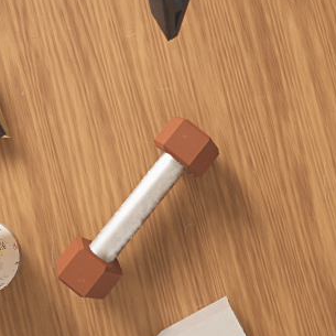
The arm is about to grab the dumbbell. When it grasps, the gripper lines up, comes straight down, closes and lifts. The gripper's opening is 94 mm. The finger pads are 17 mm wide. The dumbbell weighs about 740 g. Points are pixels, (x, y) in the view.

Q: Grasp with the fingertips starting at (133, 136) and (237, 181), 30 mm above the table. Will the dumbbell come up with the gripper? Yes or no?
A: No
